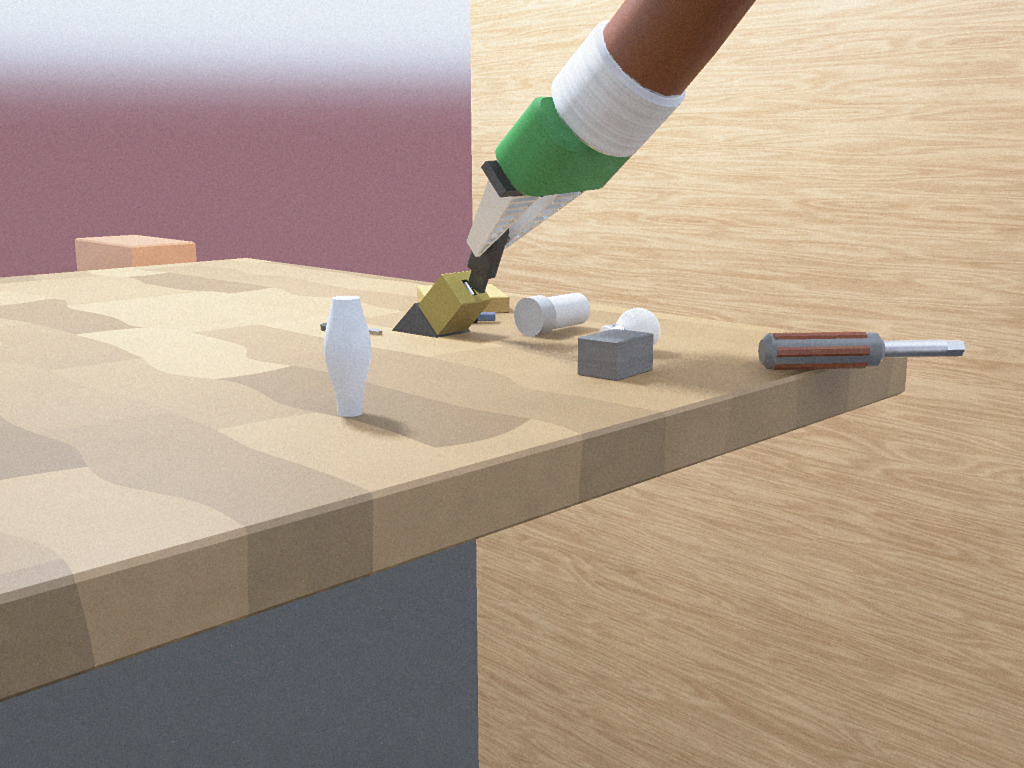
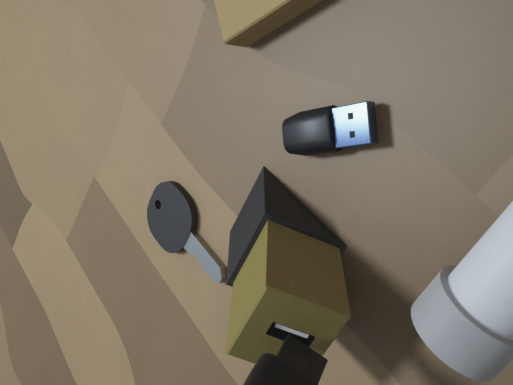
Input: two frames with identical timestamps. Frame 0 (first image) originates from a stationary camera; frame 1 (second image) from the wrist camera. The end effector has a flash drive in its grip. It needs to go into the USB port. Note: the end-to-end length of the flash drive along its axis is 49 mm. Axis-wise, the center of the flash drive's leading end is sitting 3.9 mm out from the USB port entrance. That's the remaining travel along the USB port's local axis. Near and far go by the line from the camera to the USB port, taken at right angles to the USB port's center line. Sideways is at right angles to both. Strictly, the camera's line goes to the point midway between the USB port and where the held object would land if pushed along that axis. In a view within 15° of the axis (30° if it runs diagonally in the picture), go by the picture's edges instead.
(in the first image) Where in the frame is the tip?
(475, 288)
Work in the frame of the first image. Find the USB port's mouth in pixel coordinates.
(469, 287)
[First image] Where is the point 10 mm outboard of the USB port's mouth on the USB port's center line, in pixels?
(477, 277)
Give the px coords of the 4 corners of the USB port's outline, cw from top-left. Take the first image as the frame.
(461, 280), (466, 279), (477, 294), (471, 295)
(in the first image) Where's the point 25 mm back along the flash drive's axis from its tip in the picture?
(486, 253)
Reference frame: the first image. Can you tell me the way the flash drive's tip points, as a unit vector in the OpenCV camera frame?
[-0.28, 0.82, 0.50]
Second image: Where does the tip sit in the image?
(304, 351)
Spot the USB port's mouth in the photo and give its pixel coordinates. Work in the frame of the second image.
(290, 335)
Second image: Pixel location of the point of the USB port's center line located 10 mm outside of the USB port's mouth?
(291, 364)
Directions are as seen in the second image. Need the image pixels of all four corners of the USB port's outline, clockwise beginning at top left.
(273, 321), (316, 336), (307, 349), (265, 334)
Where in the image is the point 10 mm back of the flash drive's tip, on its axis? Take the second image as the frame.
(292, 377)
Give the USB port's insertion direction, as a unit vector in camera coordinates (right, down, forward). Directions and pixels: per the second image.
[0.04, -0.50, 0.86]
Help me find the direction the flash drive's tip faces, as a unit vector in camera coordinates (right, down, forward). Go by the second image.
[0.38, -0.38, 0.84]
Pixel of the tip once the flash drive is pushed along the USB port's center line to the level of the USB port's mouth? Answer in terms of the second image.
(304, 340)
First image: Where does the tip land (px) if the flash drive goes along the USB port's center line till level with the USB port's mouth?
(472, 292)
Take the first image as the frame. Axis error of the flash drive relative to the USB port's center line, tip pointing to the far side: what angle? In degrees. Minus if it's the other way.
-7.0
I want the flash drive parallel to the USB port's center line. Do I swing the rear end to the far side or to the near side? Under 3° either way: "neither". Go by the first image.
near side
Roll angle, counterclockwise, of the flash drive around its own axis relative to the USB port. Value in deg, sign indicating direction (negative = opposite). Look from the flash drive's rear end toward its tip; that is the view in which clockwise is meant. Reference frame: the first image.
0.0
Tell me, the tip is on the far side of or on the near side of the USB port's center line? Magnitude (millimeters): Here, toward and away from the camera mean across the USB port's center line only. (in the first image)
near side, 2.0 mm
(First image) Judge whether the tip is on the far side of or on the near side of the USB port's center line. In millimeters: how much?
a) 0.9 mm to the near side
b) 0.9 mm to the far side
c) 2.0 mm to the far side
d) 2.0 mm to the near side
d
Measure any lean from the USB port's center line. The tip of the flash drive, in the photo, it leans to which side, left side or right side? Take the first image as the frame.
right
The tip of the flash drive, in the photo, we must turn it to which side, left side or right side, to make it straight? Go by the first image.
left
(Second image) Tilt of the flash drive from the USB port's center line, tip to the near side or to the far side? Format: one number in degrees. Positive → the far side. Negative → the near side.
6.9
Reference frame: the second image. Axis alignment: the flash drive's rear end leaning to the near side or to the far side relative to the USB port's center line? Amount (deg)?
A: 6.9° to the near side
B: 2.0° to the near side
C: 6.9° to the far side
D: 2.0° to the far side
A
